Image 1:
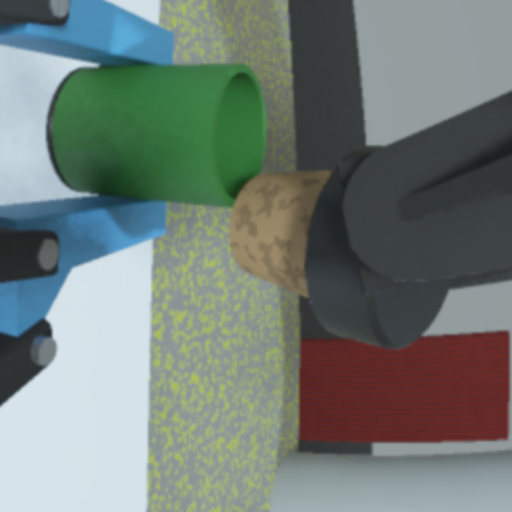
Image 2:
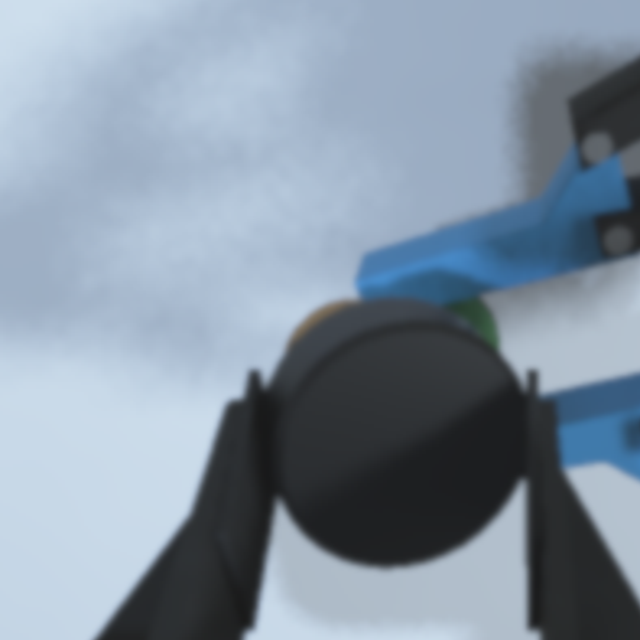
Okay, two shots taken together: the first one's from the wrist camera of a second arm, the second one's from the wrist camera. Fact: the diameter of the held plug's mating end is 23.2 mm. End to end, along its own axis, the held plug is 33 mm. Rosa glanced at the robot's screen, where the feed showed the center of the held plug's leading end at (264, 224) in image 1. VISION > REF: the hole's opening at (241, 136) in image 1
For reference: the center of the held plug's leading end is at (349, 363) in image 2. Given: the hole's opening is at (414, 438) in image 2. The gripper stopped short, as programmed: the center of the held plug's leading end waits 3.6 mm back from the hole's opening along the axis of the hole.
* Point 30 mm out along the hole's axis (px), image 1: (405, 142)
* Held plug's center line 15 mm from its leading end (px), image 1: (329, 235)
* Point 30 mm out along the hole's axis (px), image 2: (398, 553)
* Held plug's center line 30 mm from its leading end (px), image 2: (402, 441)
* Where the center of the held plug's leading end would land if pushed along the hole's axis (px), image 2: (352, 352)
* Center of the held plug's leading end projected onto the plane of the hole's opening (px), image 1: (246, 222)

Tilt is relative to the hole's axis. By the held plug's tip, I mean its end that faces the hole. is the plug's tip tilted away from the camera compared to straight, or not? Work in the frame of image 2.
yes

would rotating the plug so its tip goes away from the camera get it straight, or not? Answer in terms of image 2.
no

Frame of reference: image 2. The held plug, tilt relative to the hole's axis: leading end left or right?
Left

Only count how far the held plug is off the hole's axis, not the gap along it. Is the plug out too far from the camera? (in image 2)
No

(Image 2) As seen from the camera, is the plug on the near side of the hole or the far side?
near

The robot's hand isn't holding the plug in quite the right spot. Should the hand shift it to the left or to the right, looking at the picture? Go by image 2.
It should shift it to the right.
